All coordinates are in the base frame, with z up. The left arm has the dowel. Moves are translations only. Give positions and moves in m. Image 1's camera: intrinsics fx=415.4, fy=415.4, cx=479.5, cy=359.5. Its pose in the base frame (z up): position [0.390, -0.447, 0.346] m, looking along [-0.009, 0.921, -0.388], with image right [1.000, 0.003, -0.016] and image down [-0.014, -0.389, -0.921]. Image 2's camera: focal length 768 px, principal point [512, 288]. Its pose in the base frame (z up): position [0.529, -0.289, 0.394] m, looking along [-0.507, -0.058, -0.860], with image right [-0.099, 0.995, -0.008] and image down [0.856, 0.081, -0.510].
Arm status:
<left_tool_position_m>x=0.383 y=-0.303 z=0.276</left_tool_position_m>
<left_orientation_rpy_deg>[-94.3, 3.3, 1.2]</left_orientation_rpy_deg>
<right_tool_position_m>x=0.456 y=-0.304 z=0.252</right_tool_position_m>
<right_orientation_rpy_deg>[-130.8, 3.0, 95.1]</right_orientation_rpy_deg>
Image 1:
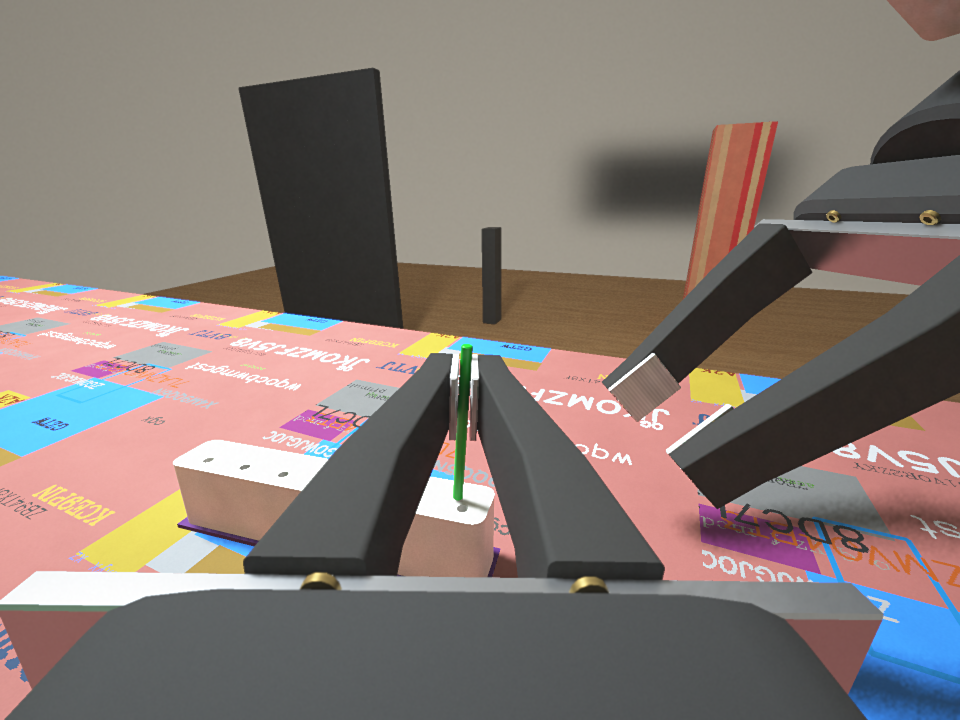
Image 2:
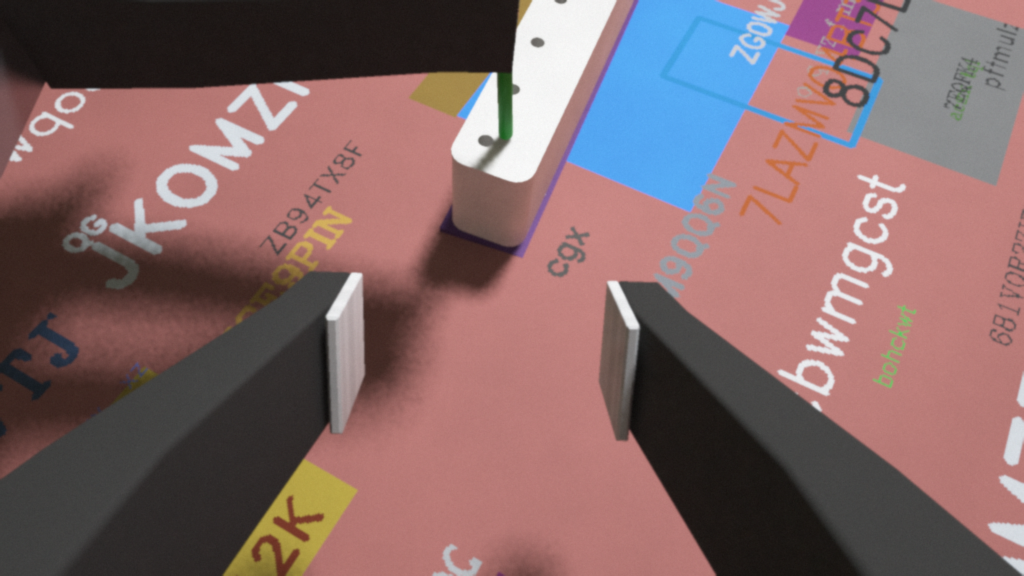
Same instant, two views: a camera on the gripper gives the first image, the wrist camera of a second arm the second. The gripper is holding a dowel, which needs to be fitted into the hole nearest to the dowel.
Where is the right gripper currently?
x=0.456 y=-0.304 z=0.252
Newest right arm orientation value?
[-130.8, 3.0, 95.1]
